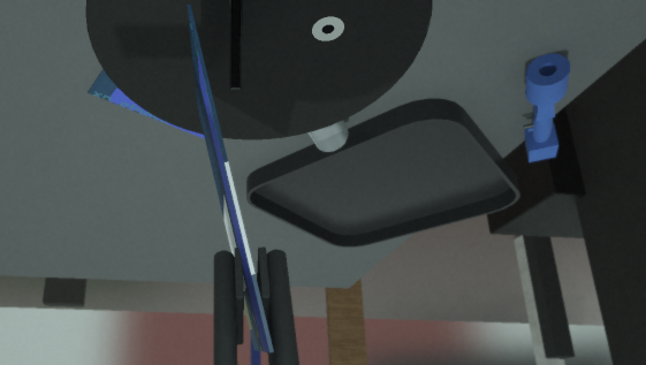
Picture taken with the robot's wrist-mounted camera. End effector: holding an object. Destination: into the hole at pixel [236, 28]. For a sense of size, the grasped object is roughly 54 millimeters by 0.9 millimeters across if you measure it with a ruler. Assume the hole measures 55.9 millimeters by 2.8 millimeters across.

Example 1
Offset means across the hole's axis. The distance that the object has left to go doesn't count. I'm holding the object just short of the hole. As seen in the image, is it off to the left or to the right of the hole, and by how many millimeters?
To the left, 12.2 mm
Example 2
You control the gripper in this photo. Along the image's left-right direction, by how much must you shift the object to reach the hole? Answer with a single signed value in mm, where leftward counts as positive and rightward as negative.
-12.2 mm
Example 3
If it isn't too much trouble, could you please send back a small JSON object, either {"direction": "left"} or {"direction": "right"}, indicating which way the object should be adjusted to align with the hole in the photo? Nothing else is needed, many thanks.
{"direction": "right"}
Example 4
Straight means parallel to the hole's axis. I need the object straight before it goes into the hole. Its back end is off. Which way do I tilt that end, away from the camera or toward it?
Toward the camera.
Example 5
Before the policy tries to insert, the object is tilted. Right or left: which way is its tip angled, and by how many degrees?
Left, 13.9 degrees
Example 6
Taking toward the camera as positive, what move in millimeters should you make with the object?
0.7 mm
